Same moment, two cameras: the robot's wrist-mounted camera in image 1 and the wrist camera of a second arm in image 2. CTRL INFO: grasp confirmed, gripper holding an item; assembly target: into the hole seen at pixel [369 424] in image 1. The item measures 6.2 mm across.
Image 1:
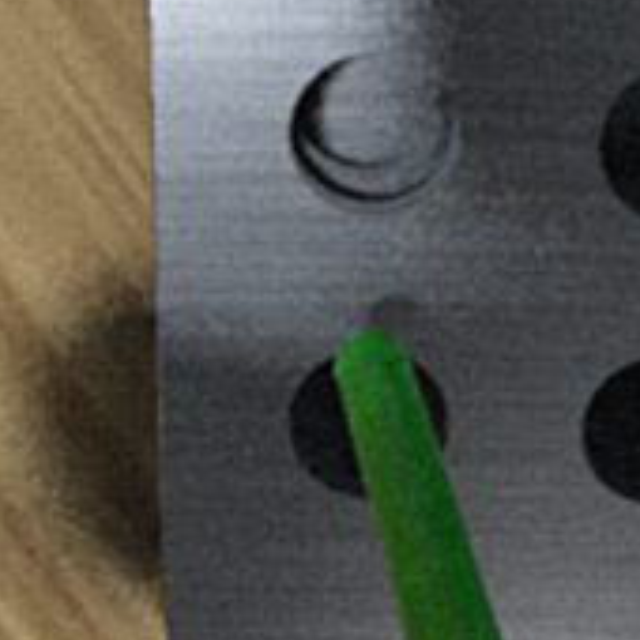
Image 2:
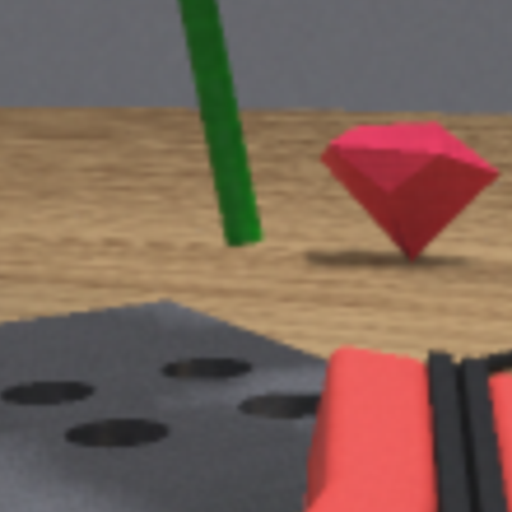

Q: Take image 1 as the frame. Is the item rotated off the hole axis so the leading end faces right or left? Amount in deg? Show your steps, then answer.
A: Leading end at (371, 362)
30 mm back along its center line: (427, 552)
If it were straight, that would be at (386, 496)
The difference has a component of 36.2 px right
At about 14.4 px/mm, that's 36.2 / 14.4 = 2.5 mm
Its rear end leans asin(2.5 / 30) = 5° that way, so its leading end points left
Answer: Left, 5°
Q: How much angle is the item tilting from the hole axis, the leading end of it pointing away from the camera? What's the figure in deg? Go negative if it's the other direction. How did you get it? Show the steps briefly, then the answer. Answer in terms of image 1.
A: Leading end at (371, 362)
30 mm back along its center line: (427, 552)
If it were straight, that would be at (386, 496)
The difference has a component of 61.3 px away from the camera
At about 13.19 px/mm, that's 61.3 / 13.19 = 4.6 mm
Its rear end leans asin(4.6 / 30) = 9° that way, so its leading end points towards the camera
Answer: -9
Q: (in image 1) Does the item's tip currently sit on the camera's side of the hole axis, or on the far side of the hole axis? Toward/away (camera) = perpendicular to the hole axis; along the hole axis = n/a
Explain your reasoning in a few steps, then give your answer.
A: Image 1: leading end at (371, 362), hole at (369, 424)
Image 2: leading end at (245, 243), hole at (206, 368)
Let g be the gap along the axis, d the offset away from image 1's camera, and s the offset to the right in image 1
s ≈ 0.8 mm
In image 1 it looks -5.2 mm out along the axis: 0.34 g + 0.94 d - 0.01 s = -5.2
In image 2 it looks 19.9 mm out along the axis: 0.97 g + 0.2 d - 0.12 s = 19.9
Solving: g = 23.5 mm, d = -14.0 mm
Answer: Camera's side
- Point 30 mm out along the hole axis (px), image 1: (380, 546)
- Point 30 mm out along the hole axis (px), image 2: (200, 194)
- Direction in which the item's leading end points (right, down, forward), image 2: [0.19, 0.96, 0.18]
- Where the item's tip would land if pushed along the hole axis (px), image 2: (249, 384)
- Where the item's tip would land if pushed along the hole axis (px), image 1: (362, 287)
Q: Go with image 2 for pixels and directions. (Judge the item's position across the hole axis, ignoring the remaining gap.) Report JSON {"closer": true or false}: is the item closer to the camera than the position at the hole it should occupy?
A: {"closer": true}
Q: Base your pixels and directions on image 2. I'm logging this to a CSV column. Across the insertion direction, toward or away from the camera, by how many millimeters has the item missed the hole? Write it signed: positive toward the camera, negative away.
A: 12.2
